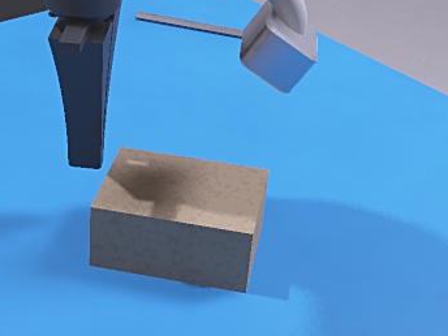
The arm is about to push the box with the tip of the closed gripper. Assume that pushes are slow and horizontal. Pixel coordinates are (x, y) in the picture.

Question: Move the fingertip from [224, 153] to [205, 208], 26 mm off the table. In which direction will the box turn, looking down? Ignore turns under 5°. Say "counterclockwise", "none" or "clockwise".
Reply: clockwise
